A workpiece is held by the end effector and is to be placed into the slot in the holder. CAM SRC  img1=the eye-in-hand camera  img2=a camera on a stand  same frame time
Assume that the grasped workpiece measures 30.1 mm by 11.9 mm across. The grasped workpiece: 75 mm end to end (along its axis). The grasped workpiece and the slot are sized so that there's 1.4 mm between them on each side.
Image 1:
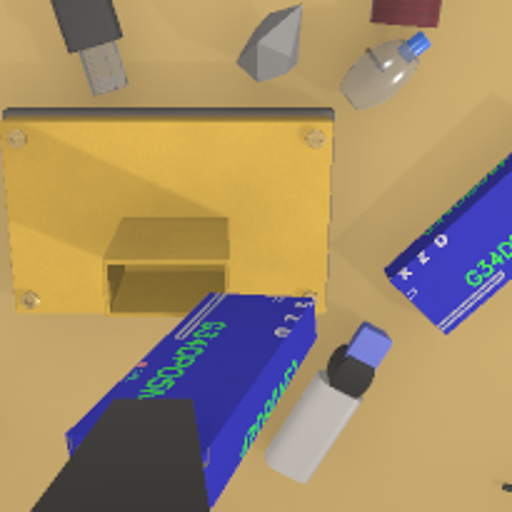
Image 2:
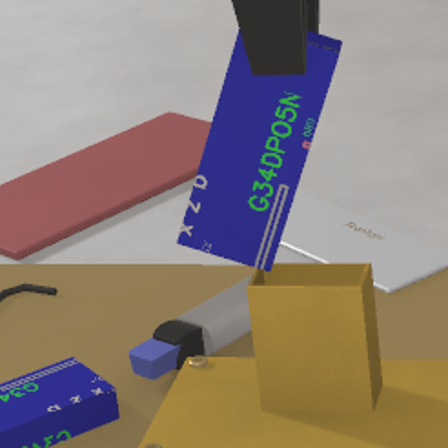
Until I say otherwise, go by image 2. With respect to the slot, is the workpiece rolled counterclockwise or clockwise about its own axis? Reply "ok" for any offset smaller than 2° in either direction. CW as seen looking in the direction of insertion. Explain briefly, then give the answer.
Across its tip, its midline runs from [179, 236] to [272, 264]
Matched to the slot, that would run from [180, 233] to [271, 266]
So it's rolled about 6° counterclockwise
Final answer: Counterclockwise
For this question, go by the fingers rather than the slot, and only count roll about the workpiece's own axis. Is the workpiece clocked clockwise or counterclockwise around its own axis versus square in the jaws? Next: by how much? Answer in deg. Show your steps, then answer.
Across its tip, its midline runs from [179, 236] to [272, 264]
Square in the fingers, that would run from [180, 234] to [271, 266]
So it's rolled about 6° counterclockwise
Final answer: Counterclockwise, 6°
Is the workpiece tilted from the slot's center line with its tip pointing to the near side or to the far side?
Far side
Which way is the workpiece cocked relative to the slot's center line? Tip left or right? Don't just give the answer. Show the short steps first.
Tip at [225, 250]
50 mm back along its center line: [269, 107]
If it were straight, that would be at [207, 99]
The difference has a component of 61.3 px right
At about 3.34 px/mm, that's 61.3 / 3.34 = 18.4 mm
Its tail end leans asin(18.4 / 50) = 22° that way, so its tip points left
Final answer: Left
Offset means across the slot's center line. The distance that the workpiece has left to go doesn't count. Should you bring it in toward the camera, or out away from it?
In toward the camera
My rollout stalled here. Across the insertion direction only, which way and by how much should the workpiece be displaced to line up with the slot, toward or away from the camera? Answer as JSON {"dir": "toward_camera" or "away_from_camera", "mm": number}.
{"dir": "toward_camera", "mm": 12.5}
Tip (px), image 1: [263, 314]
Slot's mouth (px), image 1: [166, 288]
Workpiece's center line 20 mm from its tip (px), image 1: [237, 346]
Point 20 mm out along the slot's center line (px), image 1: [160, 317]
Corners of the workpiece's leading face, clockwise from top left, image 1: [210, 292], [314, 297], [317, 337], [215, 330]
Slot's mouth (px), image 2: [309, 274]
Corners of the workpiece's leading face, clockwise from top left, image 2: [182, 228], [274, 256], [270, 272], [176, 244]
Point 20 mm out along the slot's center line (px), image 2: [302, 214]
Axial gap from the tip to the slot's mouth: 5.6 mm
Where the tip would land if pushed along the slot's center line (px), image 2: [227, 266]
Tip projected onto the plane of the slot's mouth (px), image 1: [262, 306]
